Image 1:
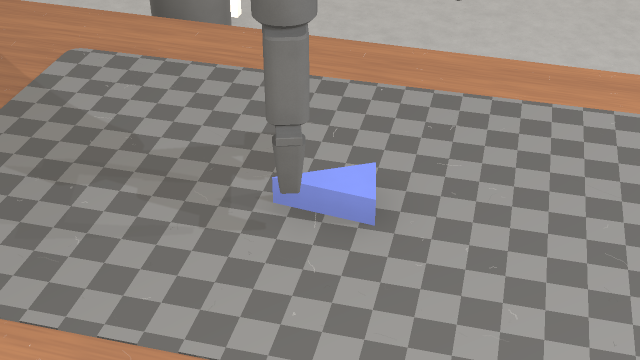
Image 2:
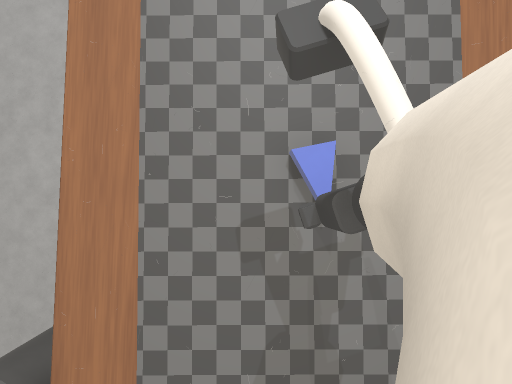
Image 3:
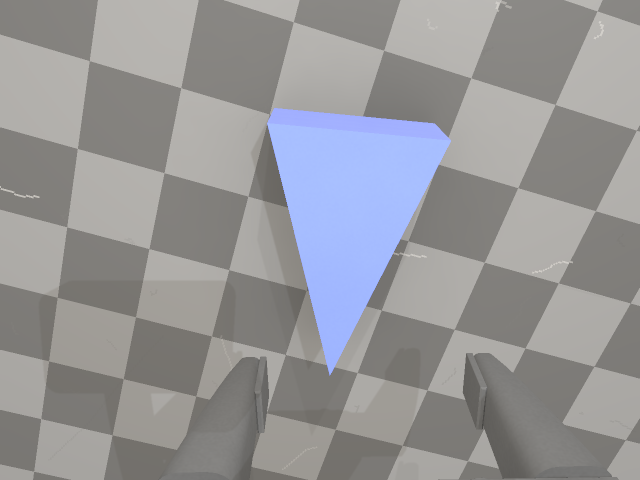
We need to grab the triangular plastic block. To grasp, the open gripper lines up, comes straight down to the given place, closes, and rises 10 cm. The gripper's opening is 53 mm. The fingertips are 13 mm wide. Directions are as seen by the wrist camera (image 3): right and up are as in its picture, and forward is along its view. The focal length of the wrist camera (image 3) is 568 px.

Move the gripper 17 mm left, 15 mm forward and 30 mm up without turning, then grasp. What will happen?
It's held firmly, and lifts cleanly.
